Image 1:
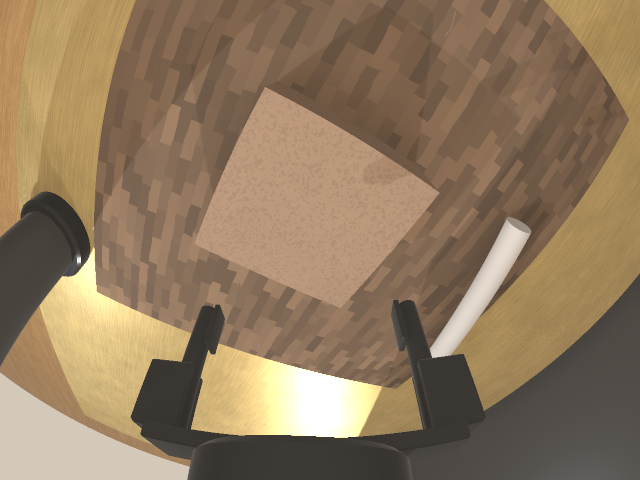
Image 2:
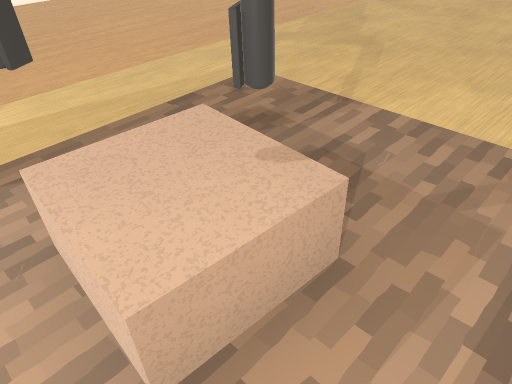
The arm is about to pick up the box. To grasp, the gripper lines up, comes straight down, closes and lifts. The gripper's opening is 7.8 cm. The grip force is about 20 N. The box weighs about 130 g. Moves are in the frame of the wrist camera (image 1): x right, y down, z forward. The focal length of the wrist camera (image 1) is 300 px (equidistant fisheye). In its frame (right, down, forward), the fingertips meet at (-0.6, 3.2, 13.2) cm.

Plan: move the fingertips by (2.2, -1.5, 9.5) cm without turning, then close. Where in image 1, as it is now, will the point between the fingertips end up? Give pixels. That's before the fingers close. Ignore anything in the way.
(341, 262)

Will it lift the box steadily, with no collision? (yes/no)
no
